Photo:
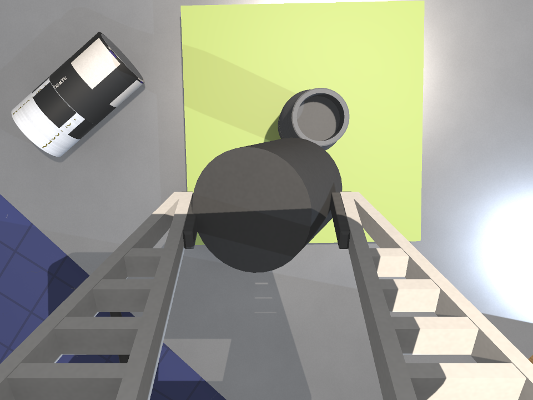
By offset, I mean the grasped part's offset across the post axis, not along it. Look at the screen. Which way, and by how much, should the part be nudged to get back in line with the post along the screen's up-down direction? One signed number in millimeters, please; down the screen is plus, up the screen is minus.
-20.3 mm
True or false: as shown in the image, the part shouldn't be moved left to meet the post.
True
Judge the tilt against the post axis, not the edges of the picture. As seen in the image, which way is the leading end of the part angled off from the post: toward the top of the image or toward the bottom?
top
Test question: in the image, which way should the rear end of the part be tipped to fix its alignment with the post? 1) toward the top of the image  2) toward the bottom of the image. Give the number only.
1
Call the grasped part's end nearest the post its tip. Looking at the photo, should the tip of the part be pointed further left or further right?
It should be pointed further left.
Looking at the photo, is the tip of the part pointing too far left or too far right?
It's pointing too far right.
